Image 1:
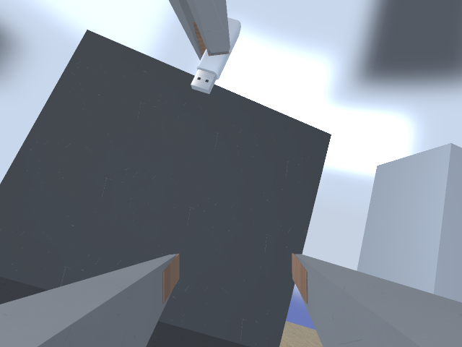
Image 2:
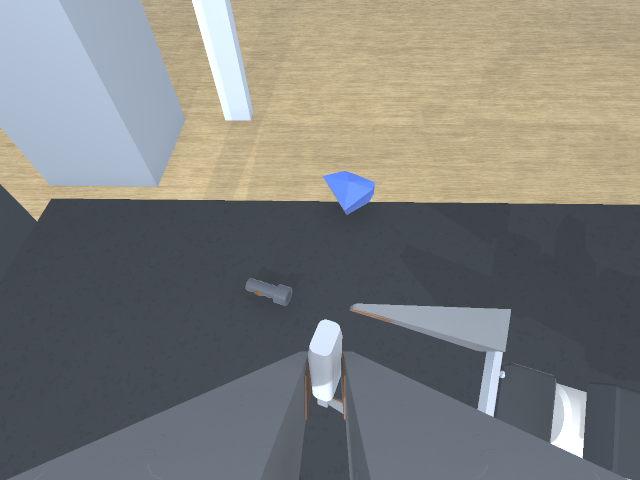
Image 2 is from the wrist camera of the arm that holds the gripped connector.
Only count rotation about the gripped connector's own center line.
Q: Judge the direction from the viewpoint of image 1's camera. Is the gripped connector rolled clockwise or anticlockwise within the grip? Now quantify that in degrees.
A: anticlockwise, 21°
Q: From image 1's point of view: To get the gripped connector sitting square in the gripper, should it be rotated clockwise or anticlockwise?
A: clockwise
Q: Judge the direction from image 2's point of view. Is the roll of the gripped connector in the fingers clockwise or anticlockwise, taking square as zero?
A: clockwise
